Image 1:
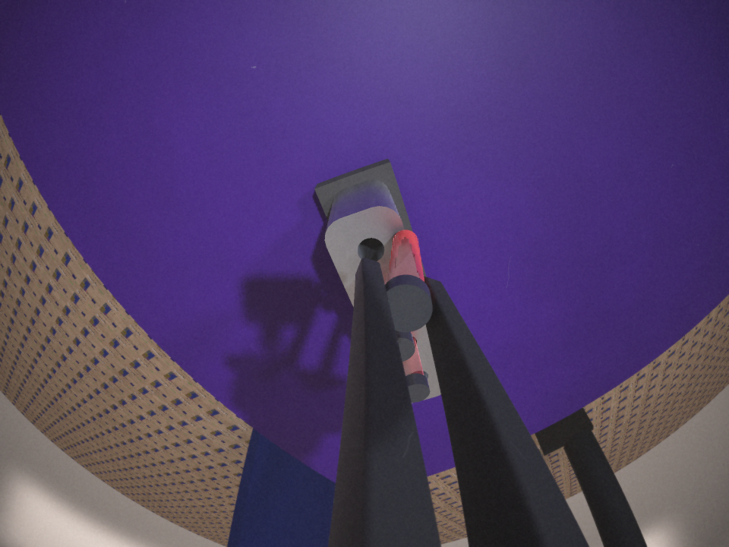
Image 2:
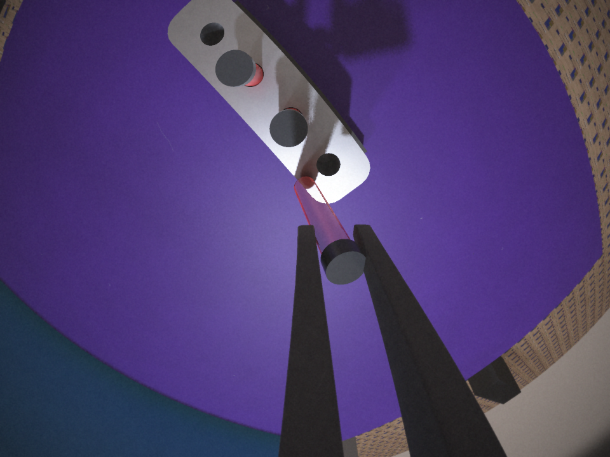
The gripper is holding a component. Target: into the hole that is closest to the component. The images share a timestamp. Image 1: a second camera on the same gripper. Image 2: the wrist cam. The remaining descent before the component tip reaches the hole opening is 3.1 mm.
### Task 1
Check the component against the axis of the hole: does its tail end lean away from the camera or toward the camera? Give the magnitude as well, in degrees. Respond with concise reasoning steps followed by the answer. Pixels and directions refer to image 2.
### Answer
If it were straight, the component would be seen about 20° from end-on
It's seen about 26° from end-on
Its tail end leans 26 - 20 = 6° away from the camera, so its leading end points toward the camera
Final answer: away, 6°
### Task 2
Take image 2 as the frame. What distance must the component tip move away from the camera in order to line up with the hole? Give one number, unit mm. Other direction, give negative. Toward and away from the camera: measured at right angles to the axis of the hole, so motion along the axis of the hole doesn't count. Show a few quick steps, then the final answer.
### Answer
Image 2: leading end at [304, 186], hole at [328, 164]
Image 1: leading end at [405, 241], hole at [370, 250]
Let g be the gap along the axis, d the offset away from image 2's camera, and s the offset to the right in image 2
s ≈ -13.1 mm
In image 2 it looks 4.9 mm out along the axis: 0.28 g + 0.94 d + 0.18 s = 4.9
In image 1 it looks -2.1 mm out along the axis: 0.42 g - 0.89 d - 0.2 s = -2.1
Solving: g = 3.1 mm, d = 6.8 mm
Final answer: -6.8
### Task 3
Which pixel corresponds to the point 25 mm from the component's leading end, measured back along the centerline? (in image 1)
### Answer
[405, 261]
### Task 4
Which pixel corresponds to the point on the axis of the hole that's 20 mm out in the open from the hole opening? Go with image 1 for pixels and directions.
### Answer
[373, 273]
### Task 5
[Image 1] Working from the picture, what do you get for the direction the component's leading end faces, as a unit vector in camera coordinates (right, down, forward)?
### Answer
[0.12, -0.36, 0.93]
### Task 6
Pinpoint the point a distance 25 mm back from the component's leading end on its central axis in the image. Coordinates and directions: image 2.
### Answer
[317, 211]
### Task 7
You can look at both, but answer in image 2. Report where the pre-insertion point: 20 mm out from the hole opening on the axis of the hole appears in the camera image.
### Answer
[333, 177]
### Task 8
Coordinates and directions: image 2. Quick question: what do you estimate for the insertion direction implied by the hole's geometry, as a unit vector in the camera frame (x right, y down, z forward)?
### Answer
[-0.03, -0.48, 0.88]
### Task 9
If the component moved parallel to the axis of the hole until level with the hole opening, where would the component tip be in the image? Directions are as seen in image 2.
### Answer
[304, 183]
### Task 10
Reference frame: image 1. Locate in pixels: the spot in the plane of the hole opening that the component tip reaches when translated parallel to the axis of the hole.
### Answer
[404, 238]
